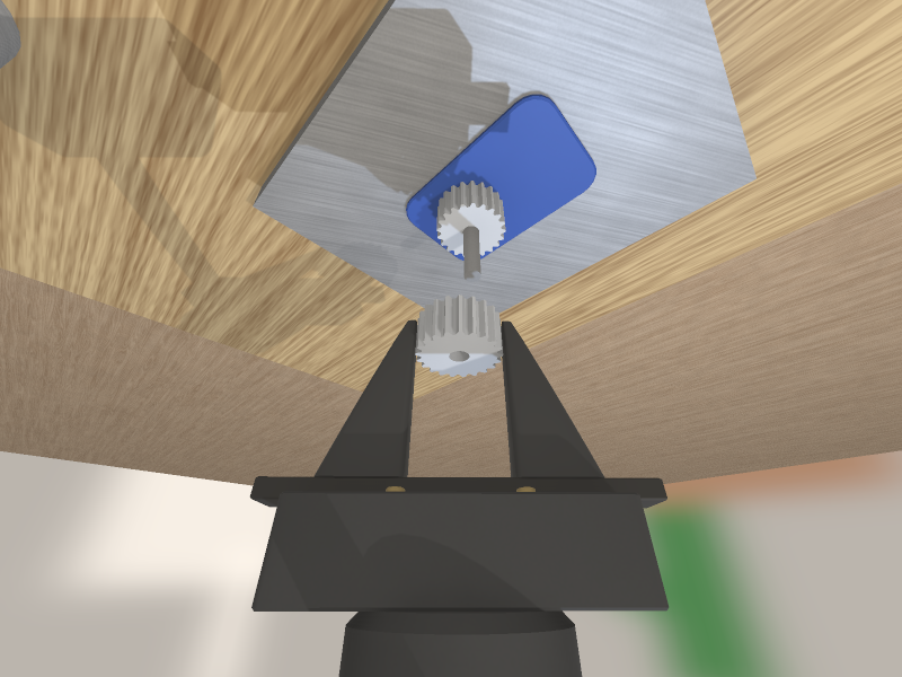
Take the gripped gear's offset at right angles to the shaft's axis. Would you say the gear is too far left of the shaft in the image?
Yes

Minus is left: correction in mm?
6 mm

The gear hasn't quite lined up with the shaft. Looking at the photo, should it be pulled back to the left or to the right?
It should be pulled back to the right.
